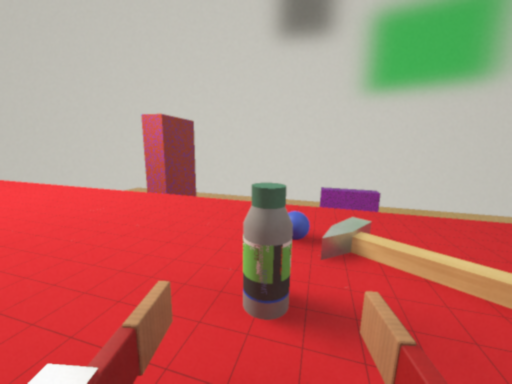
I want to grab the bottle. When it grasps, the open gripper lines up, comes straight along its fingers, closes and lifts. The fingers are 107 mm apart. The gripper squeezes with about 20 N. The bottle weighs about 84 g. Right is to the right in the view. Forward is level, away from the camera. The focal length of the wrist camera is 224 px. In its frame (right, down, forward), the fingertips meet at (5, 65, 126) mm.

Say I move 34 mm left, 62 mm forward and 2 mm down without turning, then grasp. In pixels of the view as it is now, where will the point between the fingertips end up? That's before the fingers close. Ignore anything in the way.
(221, 256)

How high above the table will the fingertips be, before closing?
45 mm

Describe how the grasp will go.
A finger hits the bottle on the way in.

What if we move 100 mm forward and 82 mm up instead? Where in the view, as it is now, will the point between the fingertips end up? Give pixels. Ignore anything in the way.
(262, 154)

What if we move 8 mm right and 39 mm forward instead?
(273, 270)

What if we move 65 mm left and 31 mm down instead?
(152, 351)

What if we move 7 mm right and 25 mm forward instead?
(273, 281)

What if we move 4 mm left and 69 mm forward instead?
(257, 251)

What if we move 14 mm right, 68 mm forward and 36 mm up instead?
(279, 211)

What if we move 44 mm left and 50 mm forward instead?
(205, 261)

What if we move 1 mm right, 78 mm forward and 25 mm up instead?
(263, 219)
